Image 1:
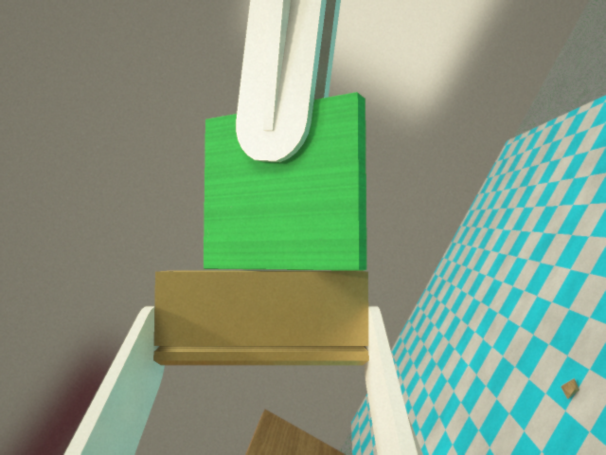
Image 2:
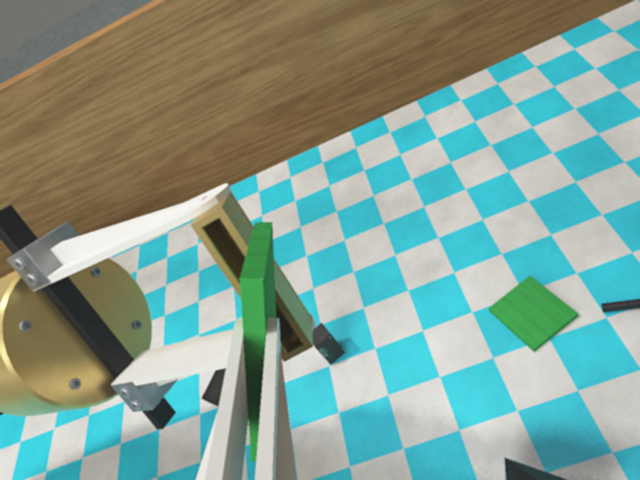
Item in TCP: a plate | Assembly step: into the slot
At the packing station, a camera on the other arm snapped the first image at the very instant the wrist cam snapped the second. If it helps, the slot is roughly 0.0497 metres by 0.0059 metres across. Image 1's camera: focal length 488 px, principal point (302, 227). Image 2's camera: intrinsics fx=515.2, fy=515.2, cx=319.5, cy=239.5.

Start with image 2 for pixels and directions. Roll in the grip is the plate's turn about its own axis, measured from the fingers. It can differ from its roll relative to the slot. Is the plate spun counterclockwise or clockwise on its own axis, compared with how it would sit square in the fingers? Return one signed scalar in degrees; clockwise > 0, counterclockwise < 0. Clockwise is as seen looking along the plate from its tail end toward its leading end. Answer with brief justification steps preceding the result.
Across its leading end, its midline runs from (258, 296) to (275, 296)
Square in the fingers, that would run from (258, 296) to (275, 296)
So it's rolled about 0°
So: 0
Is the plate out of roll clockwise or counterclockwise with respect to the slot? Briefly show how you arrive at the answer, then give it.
Across its leading end, its midline runs from (258, 296) to (275, 296)
Matched to the slot, that would run from (259, 300) to (274, 292)
So it's rolled about 29° clockwise
So: Clockwise
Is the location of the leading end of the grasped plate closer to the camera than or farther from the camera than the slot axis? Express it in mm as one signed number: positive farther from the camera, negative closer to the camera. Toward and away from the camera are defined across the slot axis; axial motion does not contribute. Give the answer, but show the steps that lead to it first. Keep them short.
Image 2: leading end at (267, 296), slot at (254, 288)
Image 1: leading end at (279, 269), slot at (263, 271)
Let g be the gap along the axis, d the offset away from image 2's camera, and s the offset to the right in image 2
s ≈ 4.3 mm
In image 2 it looks 1.7 mm out along the axis: 0.41 g + 0.91 d - 0.03 s = 1.7
In image 1 it looks 0.4 mm out along the axis: 1.0 g - 0.02 d + 0.02 s = 0.4
Solving: g = 0.4 mm, d = 1.9 mm
So: 1.9
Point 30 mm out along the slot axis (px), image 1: (264, 161)
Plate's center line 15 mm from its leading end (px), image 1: (279, 214)
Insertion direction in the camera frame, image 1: [0.00, 1.00, -0.07]
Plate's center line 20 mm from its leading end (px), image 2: (263, 326)
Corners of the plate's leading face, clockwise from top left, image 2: (254, 222), (272, 221), (278, 364), (262, 364)
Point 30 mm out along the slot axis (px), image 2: (245, 335)
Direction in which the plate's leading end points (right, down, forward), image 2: [-0.04, -0.31, 0.95]
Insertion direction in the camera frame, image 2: [-0.04, -0.31, 0.95]
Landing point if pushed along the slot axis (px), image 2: (267, 296)
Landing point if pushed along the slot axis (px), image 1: (279, 271)
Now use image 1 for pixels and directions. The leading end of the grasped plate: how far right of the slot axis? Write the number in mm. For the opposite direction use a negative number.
4.3
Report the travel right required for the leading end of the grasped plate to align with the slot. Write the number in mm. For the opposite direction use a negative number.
-4.3
